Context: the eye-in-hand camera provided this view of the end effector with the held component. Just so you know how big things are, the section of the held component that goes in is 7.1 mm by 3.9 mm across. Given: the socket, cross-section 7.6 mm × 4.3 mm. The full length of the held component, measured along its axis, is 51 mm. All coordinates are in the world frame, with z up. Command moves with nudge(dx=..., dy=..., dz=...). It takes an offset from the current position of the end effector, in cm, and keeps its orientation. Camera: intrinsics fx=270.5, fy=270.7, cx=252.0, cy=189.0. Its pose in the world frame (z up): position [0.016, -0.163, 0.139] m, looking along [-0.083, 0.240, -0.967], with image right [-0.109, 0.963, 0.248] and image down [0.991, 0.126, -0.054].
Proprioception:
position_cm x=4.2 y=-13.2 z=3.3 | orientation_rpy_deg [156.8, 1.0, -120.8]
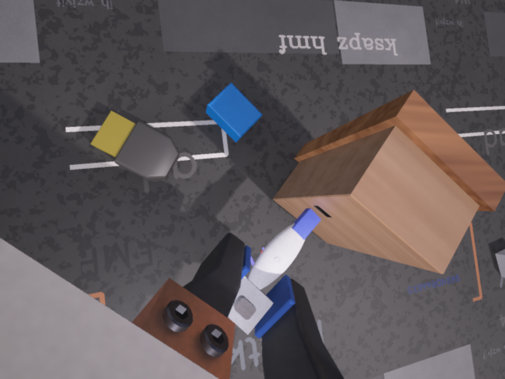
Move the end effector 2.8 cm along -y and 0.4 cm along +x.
nudge(dx=0.4, dy=-2.8, dz=0.0)

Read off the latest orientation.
[156.8, 1.0, -120.8]
